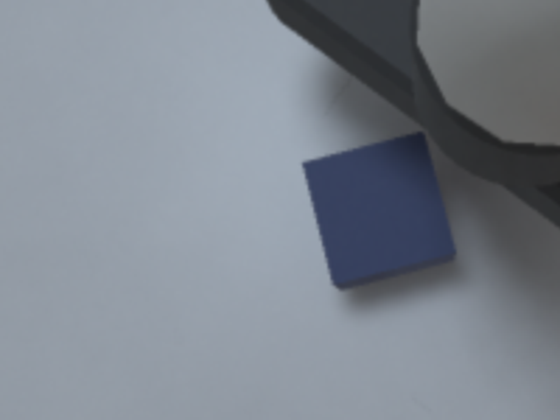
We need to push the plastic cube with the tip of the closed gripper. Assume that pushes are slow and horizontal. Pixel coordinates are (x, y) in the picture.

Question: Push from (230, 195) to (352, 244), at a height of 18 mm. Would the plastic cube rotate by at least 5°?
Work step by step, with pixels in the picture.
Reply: In the picture, it goes mostly right.
The center of mass is at (380, 213).
The push's line passes below the center of mass.
Pushing right, below the center of mass, turns it counterclockwise.
Answer: Yes
